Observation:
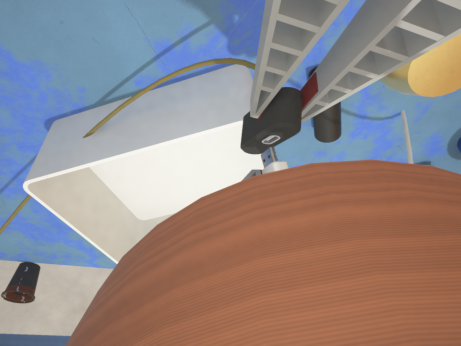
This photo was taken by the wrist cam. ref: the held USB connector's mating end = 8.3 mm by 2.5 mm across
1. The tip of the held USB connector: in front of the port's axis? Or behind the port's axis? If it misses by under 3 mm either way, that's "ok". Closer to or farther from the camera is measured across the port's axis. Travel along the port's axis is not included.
In front
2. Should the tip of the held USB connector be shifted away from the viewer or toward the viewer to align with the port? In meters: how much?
Away, 0.0038 m
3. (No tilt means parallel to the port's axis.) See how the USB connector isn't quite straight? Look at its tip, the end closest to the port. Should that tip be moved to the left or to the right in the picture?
Right
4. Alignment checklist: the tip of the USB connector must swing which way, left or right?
right
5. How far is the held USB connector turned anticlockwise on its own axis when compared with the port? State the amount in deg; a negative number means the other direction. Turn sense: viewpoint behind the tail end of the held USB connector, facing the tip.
-3.5
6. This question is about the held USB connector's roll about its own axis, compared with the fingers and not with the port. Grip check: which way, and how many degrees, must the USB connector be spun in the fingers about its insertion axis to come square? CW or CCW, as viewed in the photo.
CCW 27.7°
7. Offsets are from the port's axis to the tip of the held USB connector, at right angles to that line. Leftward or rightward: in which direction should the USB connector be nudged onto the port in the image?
Rightward
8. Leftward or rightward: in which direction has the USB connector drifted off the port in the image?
Leftward
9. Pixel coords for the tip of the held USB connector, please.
(267, 150)
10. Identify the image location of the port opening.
(270, 139)
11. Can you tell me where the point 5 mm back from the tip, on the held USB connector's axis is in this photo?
(270, 162)
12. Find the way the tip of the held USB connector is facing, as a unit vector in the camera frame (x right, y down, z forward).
[-0.23, -0.92, 0.31]
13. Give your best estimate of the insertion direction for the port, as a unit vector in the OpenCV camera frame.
[0.10, -0.96, 0.28]
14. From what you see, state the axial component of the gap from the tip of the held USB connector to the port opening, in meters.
0.0063 m
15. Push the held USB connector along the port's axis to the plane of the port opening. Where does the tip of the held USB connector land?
(268, 136)
